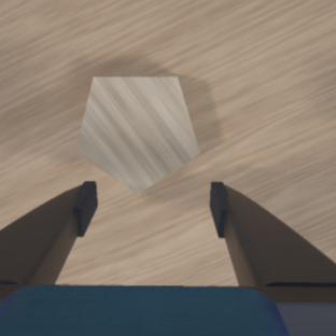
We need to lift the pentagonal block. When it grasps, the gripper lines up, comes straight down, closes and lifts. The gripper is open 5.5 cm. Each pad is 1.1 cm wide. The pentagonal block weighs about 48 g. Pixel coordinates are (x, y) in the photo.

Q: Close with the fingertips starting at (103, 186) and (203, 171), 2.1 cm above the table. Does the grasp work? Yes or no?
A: No
